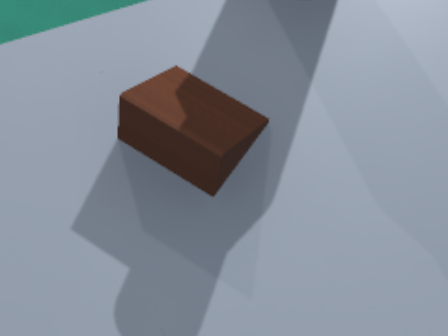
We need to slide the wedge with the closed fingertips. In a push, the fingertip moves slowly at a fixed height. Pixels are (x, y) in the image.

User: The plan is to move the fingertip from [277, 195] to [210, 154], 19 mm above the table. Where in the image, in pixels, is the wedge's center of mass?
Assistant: [187, 126]

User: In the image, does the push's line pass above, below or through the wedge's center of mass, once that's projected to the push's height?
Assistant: Below it

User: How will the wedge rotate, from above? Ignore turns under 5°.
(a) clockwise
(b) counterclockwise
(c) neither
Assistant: a
